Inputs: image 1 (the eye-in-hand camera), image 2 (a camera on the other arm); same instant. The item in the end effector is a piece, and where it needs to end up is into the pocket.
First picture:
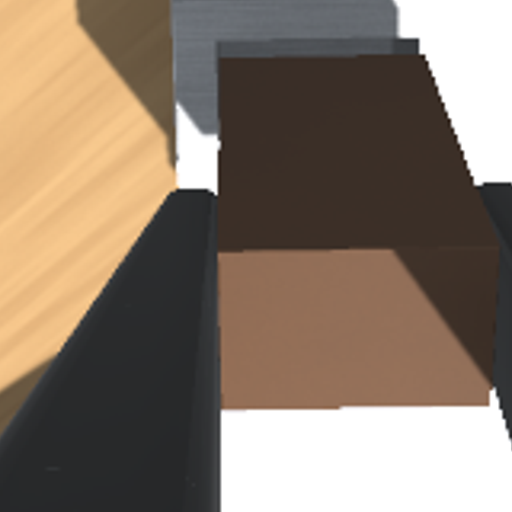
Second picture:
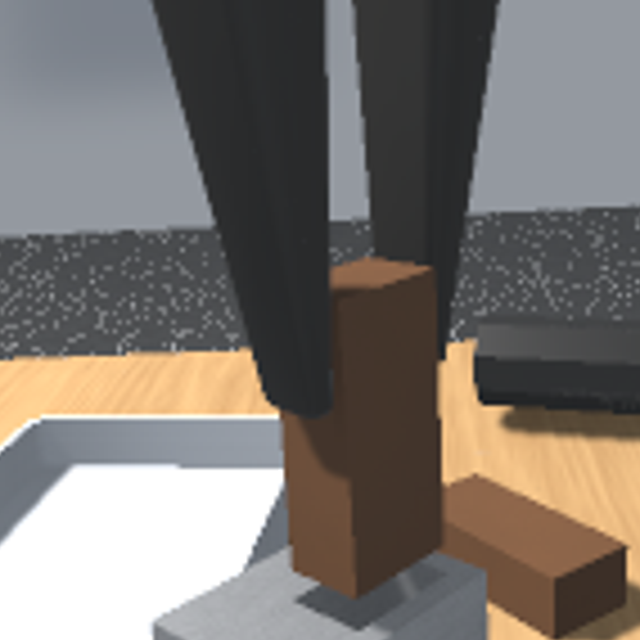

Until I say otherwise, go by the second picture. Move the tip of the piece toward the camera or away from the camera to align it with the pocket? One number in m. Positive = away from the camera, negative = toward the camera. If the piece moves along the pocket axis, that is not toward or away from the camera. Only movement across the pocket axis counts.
0.000
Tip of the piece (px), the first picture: (321, 118)
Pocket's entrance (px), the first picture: (318, 102)
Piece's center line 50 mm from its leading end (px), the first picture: (346, 266)
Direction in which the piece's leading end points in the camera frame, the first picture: [0.00, -0.39, 0.92]
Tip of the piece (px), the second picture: (369, 558)
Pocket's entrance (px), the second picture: (371, 586)
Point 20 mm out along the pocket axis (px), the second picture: (367, 506)
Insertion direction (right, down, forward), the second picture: [0.06, 0.96, 0.26]
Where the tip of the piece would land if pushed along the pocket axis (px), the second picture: (371, 586)
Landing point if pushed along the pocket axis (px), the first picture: (319, 102)
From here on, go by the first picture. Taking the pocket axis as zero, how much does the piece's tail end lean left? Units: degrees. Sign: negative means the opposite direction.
0
